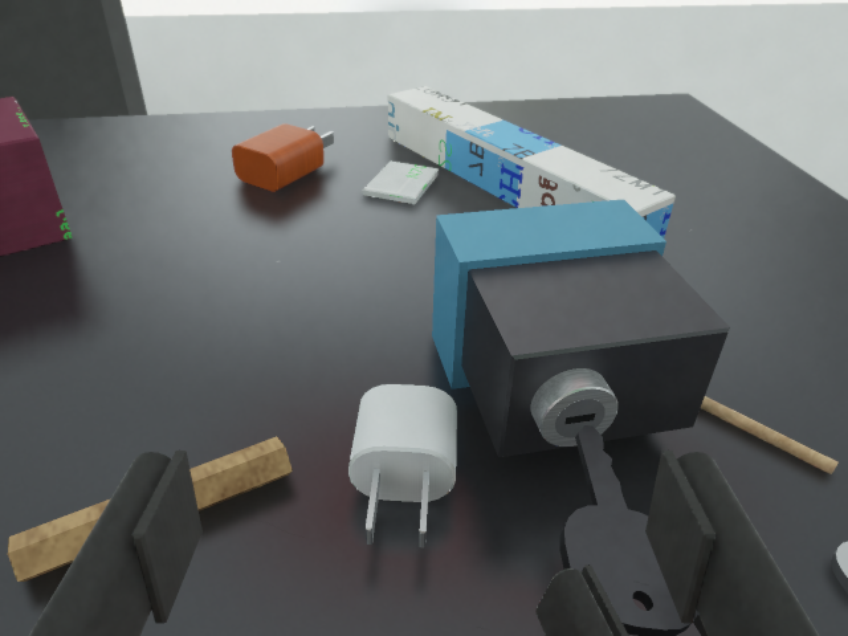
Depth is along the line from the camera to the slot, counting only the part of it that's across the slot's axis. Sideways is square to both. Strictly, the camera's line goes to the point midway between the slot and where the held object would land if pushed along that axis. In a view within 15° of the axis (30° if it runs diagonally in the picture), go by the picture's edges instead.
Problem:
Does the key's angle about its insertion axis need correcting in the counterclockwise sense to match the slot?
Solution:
Yes.

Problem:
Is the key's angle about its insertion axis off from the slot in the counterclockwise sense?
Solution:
No.

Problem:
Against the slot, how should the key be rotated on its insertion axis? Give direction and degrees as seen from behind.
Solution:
Anticlockwise 12.1°

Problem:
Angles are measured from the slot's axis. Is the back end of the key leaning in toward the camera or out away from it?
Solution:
toward

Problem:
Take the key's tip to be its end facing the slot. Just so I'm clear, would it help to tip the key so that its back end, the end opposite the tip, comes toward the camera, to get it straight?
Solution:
No

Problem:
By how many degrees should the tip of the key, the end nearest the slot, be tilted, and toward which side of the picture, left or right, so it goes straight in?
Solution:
9.9° to the left
